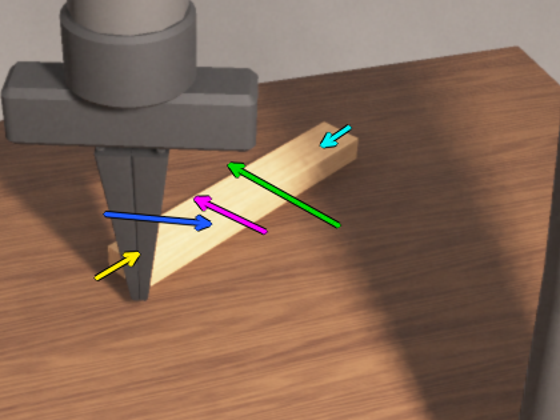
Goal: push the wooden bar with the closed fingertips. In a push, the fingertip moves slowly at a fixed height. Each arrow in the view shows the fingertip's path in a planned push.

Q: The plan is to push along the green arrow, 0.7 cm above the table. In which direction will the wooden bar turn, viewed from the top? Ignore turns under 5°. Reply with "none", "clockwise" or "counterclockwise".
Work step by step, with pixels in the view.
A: The push goes from (338, 225) to (230, 165).
In the view, it goes mostly left.
The center of mass is at (241, 199).
The push's line passes above the center of mass.
Pushing left, above the center of mass, turns it counterclockwise.
Answer: counterclockwise
